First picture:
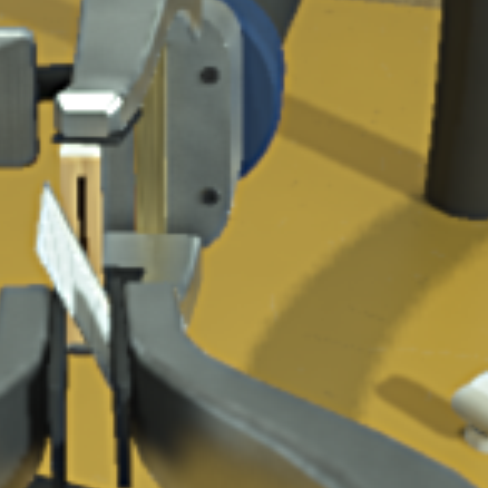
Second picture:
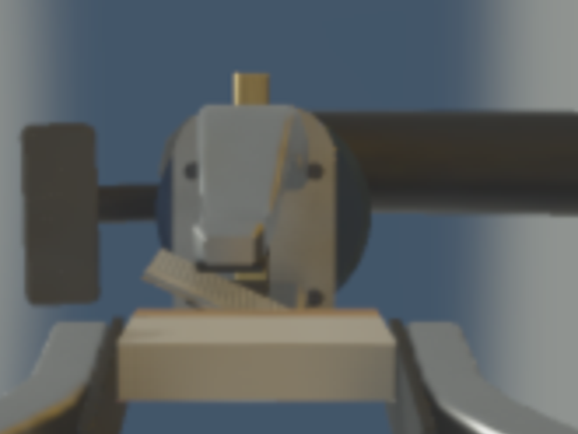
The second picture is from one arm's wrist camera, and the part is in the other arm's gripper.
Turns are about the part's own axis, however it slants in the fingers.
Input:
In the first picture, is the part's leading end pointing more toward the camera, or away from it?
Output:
away
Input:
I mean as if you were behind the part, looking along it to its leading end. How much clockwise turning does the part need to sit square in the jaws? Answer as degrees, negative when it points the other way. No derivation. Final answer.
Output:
25
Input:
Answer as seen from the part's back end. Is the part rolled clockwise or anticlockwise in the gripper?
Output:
anticlockwise
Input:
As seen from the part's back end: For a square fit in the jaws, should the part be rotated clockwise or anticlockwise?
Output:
clockwise
